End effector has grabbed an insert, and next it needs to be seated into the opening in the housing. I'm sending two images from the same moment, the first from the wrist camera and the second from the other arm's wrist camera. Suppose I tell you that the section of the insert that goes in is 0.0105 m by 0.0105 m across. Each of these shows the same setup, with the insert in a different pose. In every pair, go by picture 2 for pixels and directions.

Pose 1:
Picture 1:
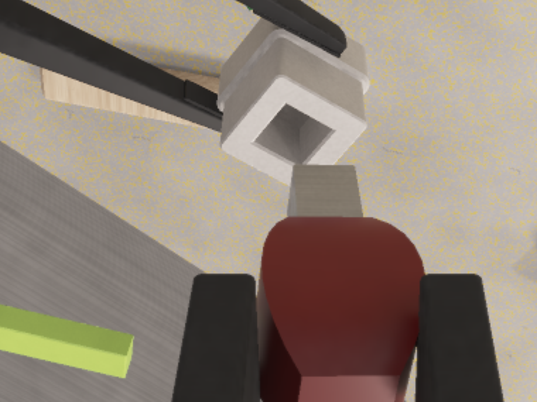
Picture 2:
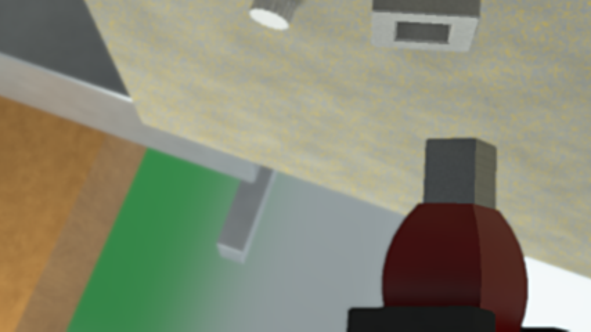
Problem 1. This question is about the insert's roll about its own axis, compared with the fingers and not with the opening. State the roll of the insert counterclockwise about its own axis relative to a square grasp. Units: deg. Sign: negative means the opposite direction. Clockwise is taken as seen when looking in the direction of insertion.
-7
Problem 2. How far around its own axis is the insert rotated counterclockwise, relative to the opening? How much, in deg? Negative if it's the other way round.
29
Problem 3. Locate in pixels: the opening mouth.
[423, 33]
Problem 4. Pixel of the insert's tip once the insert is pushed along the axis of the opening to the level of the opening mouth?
[464, 35]
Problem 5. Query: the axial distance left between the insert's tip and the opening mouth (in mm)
22.1 mm

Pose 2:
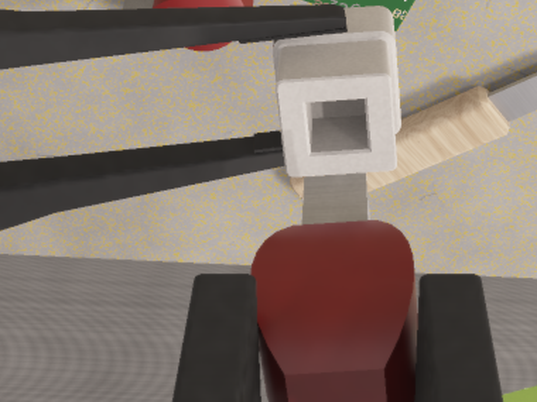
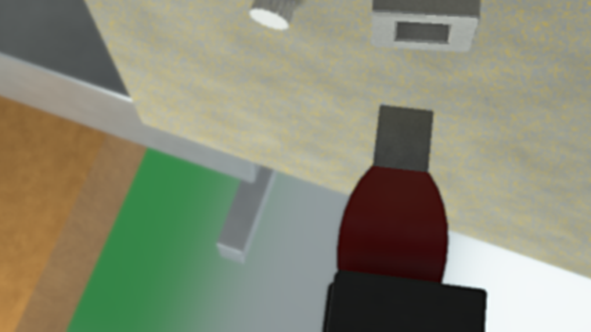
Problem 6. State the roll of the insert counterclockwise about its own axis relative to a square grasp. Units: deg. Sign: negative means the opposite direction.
5
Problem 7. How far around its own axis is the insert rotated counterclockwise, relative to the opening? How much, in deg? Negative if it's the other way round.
0
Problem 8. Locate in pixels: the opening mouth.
[423, 33]
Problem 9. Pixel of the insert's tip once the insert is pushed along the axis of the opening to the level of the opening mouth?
[409, 32]
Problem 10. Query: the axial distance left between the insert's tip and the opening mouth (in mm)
17.2 mm
